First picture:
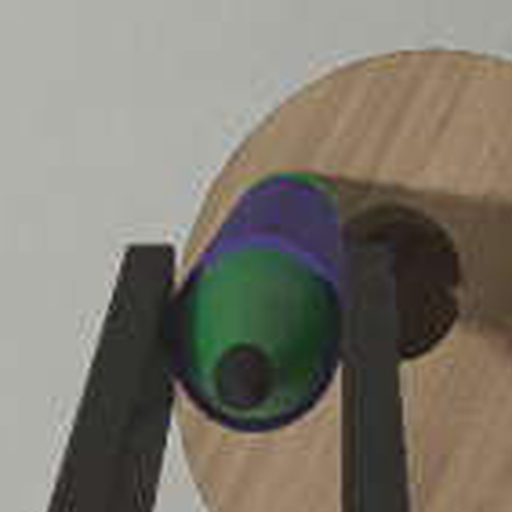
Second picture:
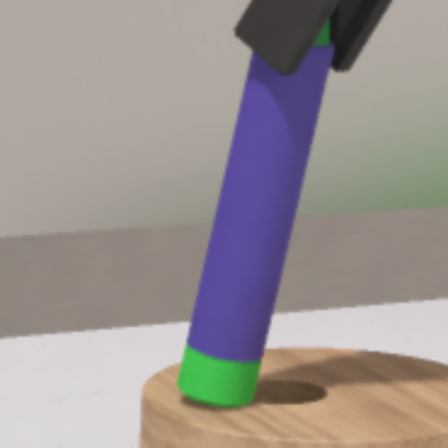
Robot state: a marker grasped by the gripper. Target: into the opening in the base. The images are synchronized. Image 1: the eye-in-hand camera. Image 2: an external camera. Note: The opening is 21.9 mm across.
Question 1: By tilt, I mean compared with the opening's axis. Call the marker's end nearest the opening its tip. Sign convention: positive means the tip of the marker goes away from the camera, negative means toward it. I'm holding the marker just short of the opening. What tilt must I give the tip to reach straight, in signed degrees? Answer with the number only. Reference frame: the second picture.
-2
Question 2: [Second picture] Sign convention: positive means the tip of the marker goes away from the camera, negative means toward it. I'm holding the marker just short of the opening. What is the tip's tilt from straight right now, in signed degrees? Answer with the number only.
2
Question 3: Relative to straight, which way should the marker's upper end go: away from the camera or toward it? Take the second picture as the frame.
Its upper end should go away from the camera.
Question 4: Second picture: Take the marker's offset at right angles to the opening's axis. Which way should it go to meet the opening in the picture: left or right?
Right
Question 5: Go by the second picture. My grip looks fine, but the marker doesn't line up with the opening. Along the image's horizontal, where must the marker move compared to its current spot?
To the right of it.
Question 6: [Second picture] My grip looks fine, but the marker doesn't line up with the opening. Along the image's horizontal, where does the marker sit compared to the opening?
To the left of it.
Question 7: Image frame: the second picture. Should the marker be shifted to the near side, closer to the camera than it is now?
No
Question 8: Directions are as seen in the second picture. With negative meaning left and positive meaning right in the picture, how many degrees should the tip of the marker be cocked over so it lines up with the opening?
10°
